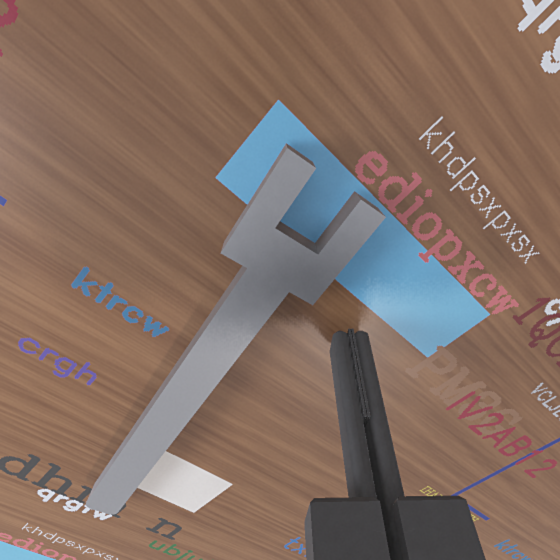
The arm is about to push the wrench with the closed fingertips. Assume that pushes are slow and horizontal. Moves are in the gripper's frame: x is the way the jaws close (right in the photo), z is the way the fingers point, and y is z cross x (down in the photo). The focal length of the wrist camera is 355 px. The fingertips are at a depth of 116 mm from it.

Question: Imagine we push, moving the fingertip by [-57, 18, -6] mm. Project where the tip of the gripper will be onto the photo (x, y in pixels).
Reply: [181, 386]

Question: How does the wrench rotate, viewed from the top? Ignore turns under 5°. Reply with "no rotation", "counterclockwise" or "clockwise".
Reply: no rotation

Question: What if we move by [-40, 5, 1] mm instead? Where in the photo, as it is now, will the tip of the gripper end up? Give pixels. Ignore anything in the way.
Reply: [228, 347]

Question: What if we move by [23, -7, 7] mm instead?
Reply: [418, 309]

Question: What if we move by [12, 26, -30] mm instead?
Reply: [387, 462]

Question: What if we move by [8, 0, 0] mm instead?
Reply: [373, 340]
